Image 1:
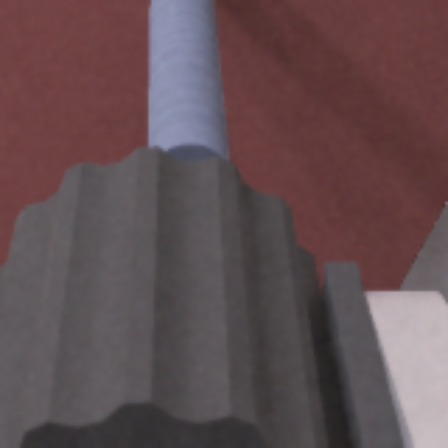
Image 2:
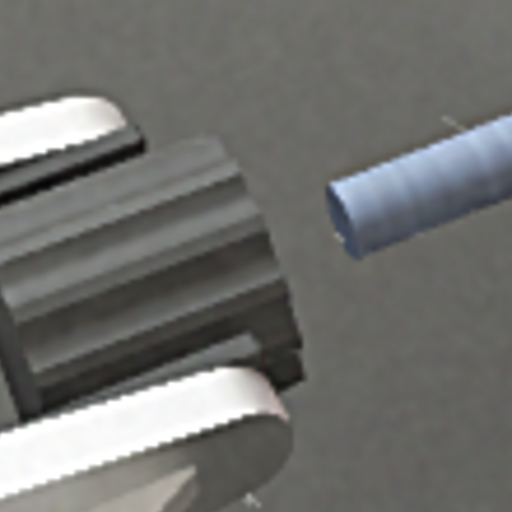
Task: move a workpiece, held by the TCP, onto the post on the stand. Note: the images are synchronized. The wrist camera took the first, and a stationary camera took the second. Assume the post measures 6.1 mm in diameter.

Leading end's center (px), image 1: (158,285)
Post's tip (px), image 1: (189,181)
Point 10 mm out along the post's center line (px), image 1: (193,278)
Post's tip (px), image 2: (341,222)
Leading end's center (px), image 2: (251,258)
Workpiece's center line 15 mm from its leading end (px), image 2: (72,327)
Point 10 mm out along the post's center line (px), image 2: (224,268)
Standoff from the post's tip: 7.0 mm
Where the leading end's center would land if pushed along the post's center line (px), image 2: (331,227)
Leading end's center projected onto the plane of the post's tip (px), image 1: (158,217)
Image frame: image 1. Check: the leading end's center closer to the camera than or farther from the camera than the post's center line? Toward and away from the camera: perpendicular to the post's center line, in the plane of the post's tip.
Farther
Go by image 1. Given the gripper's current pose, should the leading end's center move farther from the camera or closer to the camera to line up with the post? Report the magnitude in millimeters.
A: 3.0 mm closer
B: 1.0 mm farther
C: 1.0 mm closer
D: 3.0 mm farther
A
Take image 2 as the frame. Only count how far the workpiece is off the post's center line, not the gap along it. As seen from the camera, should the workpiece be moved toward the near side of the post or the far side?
near
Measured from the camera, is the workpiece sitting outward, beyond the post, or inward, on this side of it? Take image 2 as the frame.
Outward
